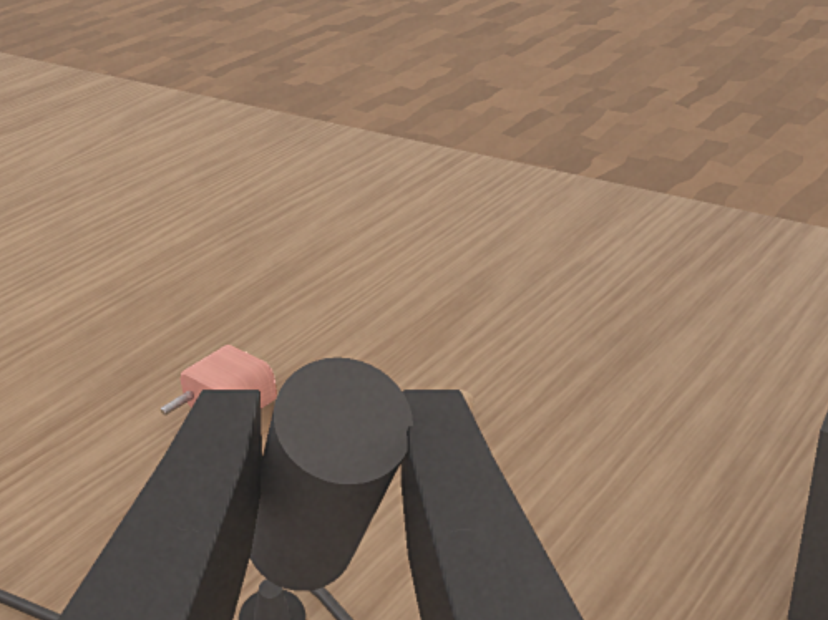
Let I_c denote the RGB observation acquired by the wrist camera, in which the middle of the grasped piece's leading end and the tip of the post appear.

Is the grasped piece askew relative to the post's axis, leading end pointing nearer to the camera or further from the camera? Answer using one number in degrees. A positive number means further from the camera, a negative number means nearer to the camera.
15
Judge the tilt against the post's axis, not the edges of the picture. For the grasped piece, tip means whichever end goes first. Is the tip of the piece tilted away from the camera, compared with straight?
Yes
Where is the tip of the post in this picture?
(270, 588)
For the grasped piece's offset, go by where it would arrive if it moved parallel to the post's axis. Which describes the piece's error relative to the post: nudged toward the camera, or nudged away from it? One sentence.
It's nudged away from the camera.
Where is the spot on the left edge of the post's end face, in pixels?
(258, 588)
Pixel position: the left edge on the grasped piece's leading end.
(244, 537)
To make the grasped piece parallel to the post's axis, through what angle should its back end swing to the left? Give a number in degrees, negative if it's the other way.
8
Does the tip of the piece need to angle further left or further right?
Further right
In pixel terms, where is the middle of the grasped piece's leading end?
(300, 537)
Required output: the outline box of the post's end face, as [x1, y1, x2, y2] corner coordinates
[258, 578, 281, 598]
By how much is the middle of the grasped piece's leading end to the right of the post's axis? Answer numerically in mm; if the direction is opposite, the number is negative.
5.7
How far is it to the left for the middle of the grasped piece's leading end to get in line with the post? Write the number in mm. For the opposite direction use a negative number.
5.7
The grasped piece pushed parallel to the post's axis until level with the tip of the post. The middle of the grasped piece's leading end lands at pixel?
(301, 581)
